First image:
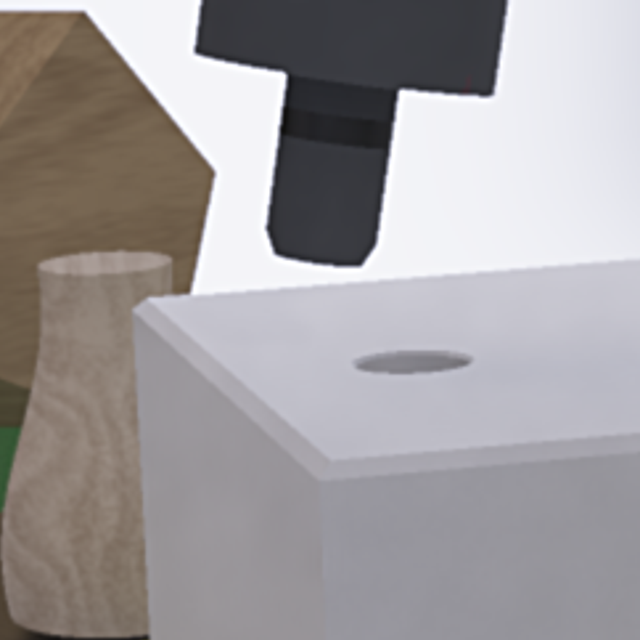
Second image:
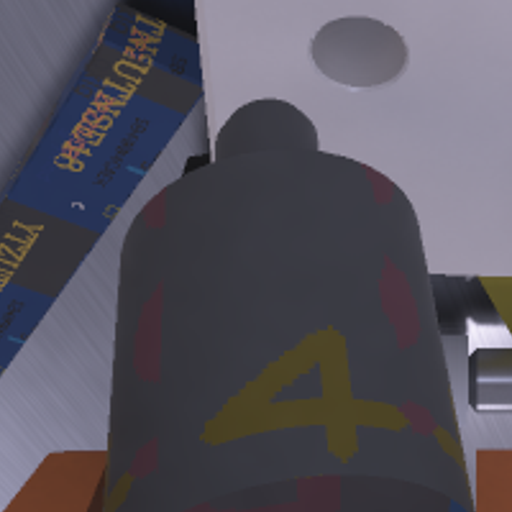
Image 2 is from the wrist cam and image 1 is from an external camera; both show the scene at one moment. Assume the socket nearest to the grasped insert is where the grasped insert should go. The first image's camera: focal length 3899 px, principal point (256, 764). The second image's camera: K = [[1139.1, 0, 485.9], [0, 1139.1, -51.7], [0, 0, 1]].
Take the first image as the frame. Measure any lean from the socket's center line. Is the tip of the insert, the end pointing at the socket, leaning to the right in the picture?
No

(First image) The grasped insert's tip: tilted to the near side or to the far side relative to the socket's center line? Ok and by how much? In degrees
4° to the near side

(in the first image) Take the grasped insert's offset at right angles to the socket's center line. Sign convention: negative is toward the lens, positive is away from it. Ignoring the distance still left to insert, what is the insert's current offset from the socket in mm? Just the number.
-3.1

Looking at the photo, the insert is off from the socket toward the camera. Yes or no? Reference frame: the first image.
Yes
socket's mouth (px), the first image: (412, 361)
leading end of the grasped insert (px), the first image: (318, 261)
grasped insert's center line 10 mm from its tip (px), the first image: (335, 138)
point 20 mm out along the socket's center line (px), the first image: (404, 119)
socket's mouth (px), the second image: (358, 55)
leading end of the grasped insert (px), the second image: (266, 127)
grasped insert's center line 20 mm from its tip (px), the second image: (277, 301)
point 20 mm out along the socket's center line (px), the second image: (340, 210)
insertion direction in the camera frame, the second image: [-0.01, -0.60, 0.80]
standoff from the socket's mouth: 0.92 cm
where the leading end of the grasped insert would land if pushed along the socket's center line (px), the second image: (279, 61)
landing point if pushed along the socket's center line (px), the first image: (322, 372)

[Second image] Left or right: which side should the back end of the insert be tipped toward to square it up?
Left

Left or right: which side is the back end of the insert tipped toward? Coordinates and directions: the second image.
Right
